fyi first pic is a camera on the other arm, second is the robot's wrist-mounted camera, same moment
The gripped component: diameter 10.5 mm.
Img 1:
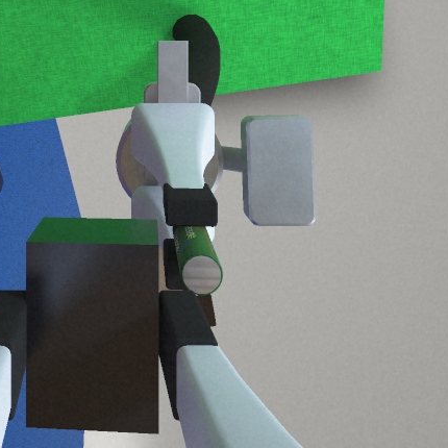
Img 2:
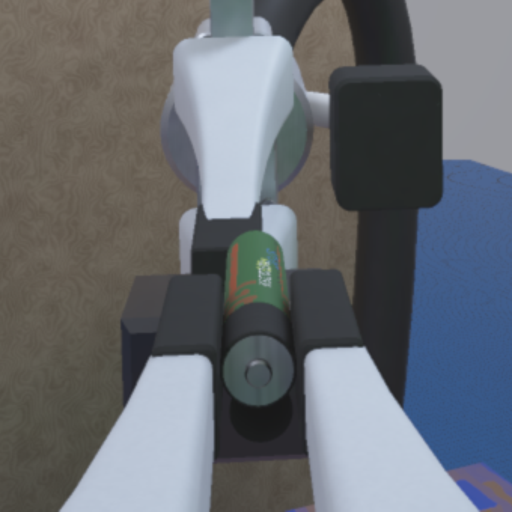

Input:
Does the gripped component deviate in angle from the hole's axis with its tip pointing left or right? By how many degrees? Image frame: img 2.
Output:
0 deg
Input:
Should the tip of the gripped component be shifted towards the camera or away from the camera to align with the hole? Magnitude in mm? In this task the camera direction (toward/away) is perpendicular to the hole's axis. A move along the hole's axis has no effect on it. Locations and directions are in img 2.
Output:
Away, 28.7 mm
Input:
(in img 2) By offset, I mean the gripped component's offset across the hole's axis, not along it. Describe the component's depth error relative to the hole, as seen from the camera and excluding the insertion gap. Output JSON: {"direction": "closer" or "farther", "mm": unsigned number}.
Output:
{"direction": "closer", "mm": 28.7}
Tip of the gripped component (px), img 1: [201, 274]
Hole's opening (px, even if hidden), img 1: [86, 270]
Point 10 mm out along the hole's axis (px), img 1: [90, 258]
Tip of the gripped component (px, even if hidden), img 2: [255, 258]
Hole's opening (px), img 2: [261, 410]
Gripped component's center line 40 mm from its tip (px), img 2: [258, 357]
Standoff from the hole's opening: 0.3 mm
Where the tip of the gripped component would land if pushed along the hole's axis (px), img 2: [255, 257]
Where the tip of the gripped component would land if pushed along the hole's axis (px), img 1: [201, 275]
